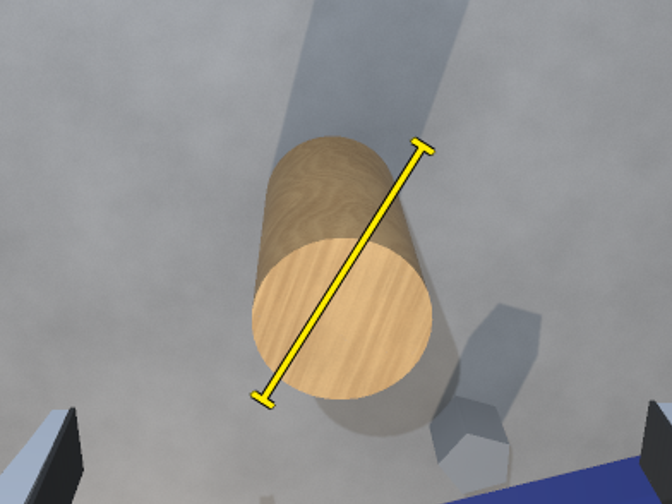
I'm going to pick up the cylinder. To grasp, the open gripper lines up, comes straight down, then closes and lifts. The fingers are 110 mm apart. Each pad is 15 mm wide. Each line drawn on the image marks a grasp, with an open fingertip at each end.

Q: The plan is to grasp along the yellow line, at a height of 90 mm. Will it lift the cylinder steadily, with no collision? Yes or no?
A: Yes
